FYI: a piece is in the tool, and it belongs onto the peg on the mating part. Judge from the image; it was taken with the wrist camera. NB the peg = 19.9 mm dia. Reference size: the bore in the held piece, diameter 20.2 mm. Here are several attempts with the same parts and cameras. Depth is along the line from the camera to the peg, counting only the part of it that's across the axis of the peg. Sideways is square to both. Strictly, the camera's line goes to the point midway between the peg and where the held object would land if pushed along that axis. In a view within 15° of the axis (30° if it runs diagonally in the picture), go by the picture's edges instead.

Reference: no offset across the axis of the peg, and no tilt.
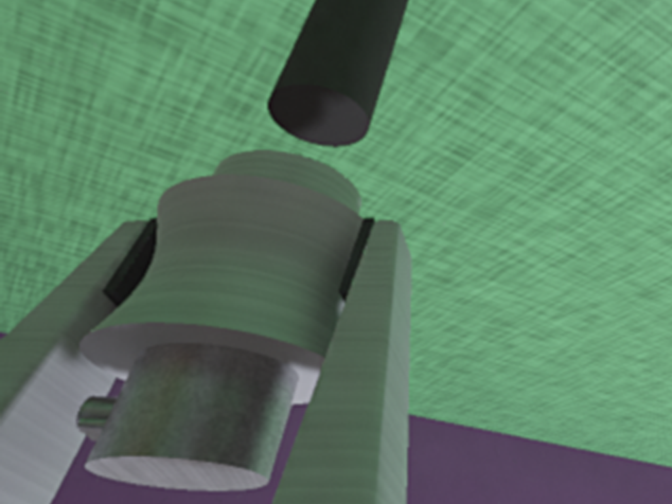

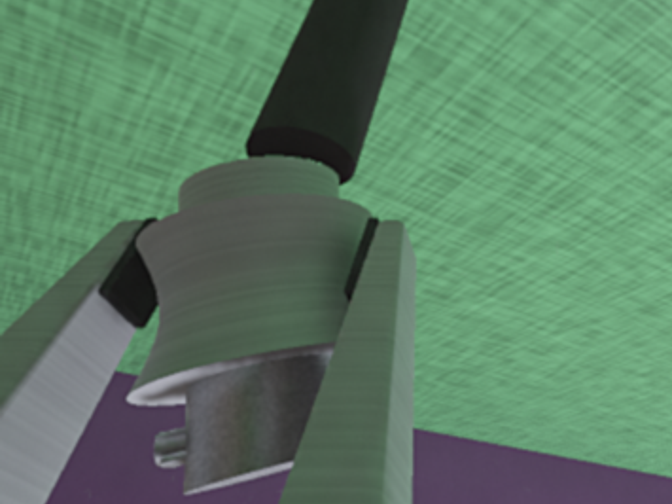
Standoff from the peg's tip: 0.007 m

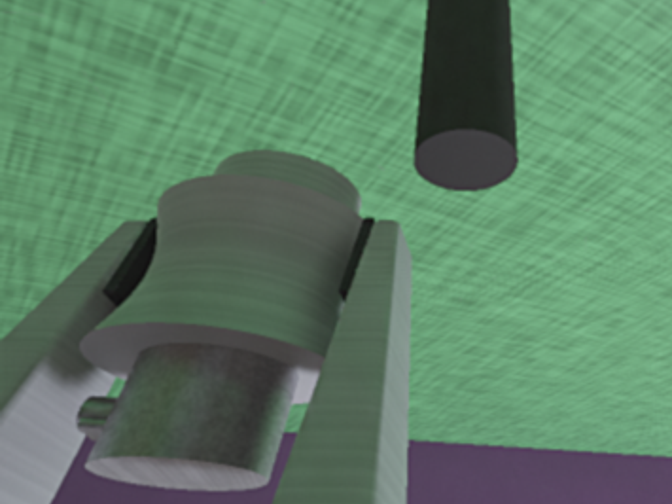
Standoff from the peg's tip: 0.003 m
